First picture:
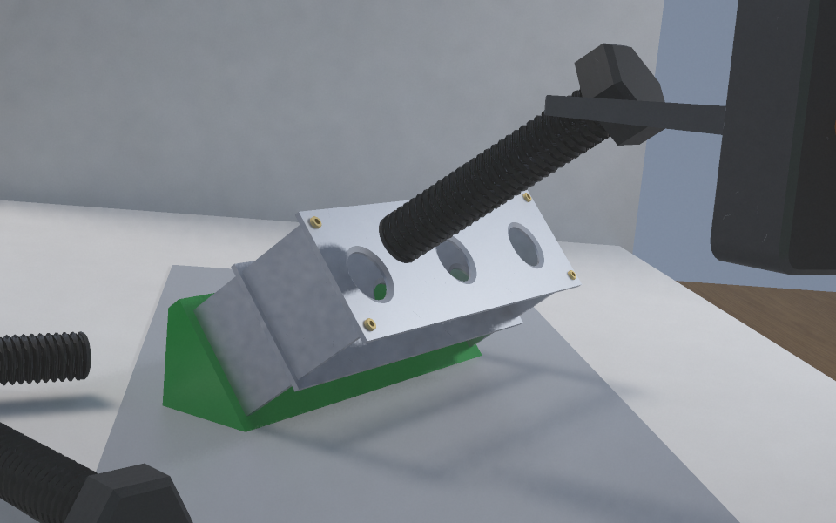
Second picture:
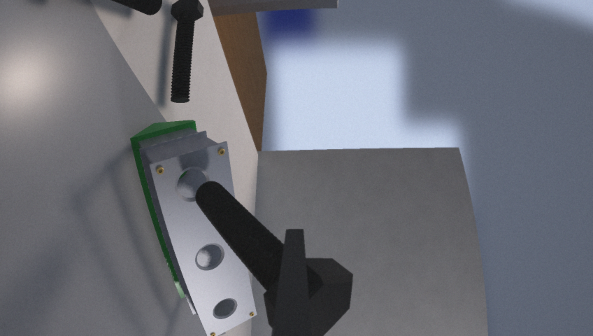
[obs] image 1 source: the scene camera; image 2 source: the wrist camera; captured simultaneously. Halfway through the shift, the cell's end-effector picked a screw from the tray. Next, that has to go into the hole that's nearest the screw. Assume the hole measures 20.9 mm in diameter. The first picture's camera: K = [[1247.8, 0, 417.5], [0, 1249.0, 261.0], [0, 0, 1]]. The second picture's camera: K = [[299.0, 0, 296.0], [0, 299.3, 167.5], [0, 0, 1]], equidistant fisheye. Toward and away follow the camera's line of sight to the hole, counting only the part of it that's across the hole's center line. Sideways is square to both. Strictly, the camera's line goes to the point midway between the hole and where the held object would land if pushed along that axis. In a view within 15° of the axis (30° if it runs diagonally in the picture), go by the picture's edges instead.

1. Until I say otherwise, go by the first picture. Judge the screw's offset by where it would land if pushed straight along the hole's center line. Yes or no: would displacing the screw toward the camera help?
Yes

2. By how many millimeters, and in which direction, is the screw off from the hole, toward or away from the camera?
4.9 mm away from the camera

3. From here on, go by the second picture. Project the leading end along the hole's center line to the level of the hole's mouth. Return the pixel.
[200, 186]

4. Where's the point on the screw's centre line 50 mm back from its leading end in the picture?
[244, 233]

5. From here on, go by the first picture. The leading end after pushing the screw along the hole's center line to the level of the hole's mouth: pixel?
[369, 261]

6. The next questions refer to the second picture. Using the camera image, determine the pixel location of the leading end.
[209, 195]

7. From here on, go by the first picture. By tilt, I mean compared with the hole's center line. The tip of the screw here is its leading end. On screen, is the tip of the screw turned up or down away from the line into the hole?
up

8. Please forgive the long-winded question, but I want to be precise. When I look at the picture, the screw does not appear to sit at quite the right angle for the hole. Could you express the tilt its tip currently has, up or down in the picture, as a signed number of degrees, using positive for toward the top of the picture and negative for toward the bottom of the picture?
+3°

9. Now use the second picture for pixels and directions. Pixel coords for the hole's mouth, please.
[192, 184]

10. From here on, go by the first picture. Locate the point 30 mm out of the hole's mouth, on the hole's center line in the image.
[426, 232]

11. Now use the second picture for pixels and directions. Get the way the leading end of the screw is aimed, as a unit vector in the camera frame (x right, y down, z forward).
[-0.58, -0.31, 0.76]

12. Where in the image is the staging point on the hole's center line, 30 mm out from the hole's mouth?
[210, 202]

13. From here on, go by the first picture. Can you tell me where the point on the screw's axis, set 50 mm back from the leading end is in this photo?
[497, 175]

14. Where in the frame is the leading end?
[395, 240]

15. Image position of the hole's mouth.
[370, 274]
